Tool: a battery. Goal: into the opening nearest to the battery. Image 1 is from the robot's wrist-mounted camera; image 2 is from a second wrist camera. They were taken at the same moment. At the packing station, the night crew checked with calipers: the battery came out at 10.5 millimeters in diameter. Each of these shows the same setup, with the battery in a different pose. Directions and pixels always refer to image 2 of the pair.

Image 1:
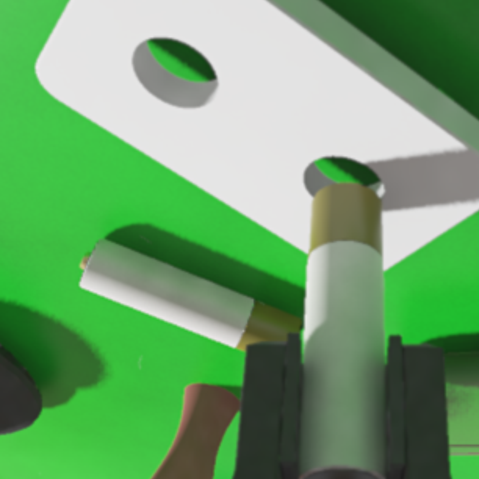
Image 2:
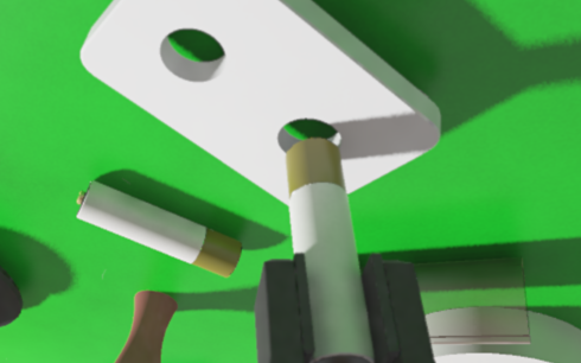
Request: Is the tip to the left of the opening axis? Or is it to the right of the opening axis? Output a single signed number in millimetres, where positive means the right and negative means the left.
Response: +1.1
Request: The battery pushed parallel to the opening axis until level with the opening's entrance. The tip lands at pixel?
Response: [313, 145]
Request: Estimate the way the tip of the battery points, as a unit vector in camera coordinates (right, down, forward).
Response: [0.02, -0.81, 0.58]

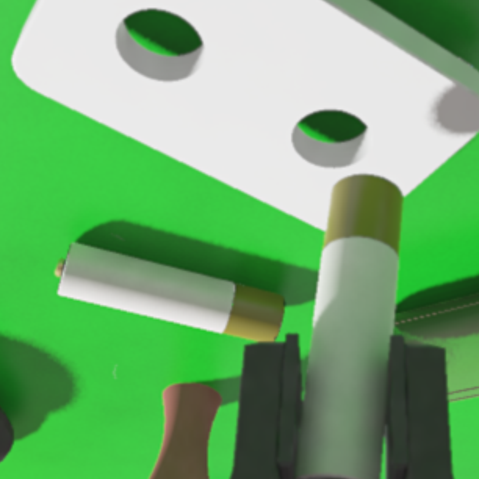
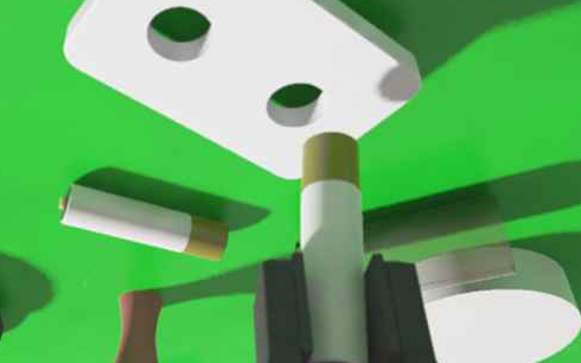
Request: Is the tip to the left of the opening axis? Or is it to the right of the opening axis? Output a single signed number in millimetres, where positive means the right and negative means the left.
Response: +5.3
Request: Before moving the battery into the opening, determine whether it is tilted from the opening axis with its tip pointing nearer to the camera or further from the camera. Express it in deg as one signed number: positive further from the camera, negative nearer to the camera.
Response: -5
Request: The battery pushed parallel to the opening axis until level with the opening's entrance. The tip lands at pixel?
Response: [324, 106]
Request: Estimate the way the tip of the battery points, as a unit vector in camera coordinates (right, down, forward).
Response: [0.11, -0.86, 0.49]

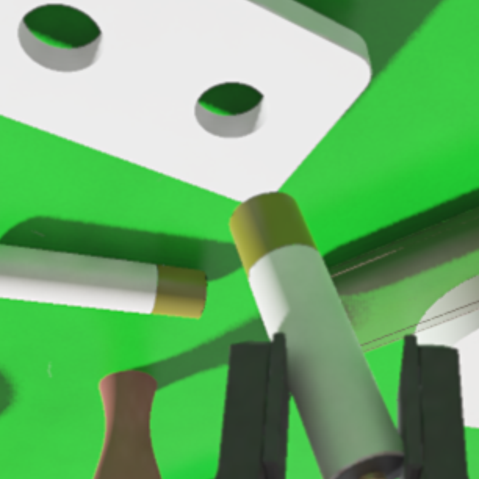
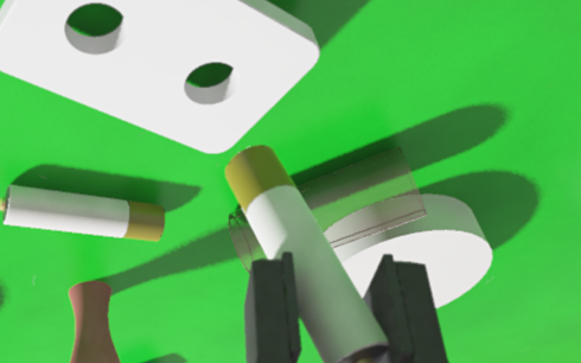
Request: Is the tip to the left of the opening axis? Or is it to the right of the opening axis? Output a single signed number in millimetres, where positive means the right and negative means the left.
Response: +3.6
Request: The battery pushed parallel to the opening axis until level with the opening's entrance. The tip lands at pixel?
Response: [227, 77]
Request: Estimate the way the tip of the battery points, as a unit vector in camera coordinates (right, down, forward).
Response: [-0.33, -0.75, 0.57]

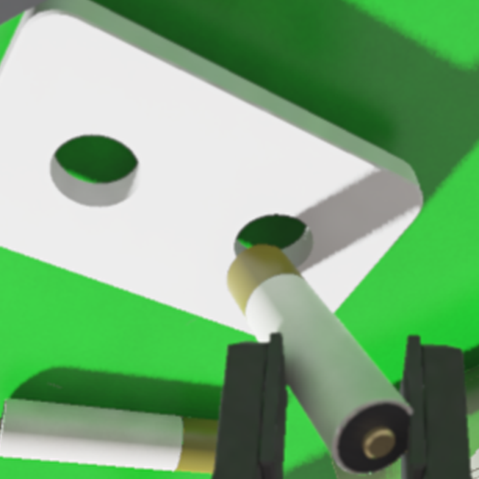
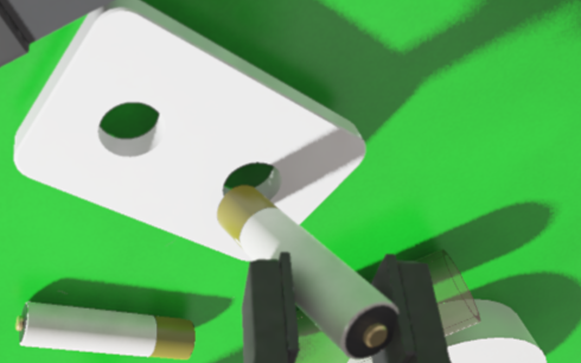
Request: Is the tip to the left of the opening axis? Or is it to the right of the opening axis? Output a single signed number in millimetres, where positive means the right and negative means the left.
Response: -3.9
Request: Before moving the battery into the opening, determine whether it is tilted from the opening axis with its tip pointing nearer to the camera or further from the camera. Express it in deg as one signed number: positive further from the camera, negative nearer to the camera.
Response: +10
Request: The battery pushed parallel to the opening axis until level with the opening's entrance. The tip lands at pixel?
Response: [237, 202]
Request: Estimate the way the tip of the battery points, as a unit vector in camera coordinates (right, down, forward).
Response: [-0.37, -0.44, 0.82]
